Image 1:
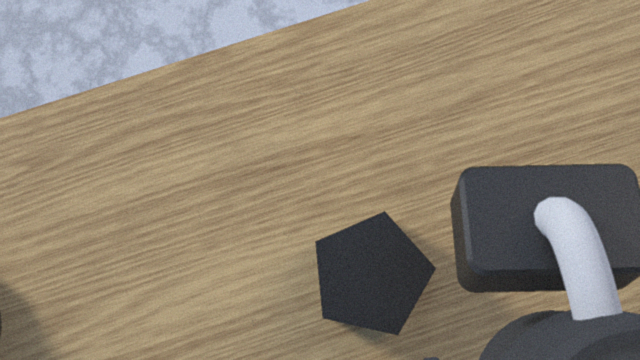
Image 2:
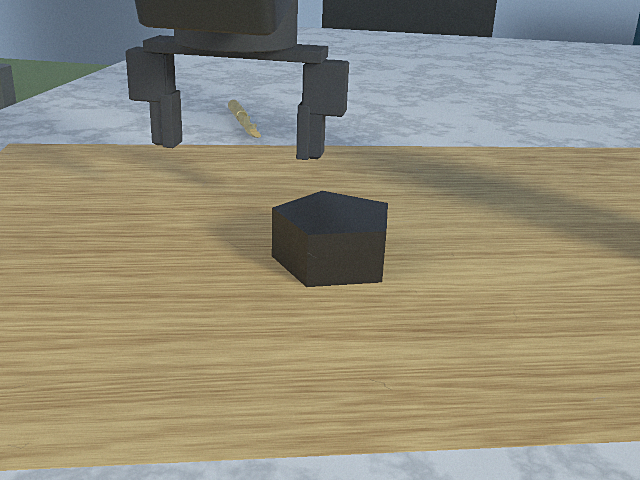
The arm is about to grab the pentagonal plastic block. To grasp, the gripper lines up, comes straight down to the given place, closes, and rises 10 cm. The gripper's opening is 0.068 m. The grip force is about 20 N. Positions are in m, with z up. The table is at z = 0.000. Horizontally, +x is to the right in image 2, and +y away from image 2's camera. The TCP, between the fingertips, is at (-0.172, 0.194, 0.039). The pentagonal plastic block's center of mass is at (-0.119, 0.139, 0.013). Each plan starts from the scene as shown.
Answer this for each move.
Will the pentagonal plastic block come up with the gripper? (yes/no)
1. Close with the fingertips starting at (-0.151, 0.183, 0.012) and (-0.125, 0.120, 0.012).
no
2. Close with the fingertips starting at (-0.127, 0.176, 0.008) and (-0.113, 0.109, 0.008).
yes
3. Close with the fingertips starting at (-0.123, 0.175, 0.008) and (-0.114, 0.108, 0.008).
yes
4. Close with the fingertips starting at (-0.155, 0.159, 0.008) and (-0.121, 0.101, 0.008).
yes
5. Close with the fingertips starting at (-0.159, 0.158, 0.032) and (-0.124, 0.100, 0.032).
no
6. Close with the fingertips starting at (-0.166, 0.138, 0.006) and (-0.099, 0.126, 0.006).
no
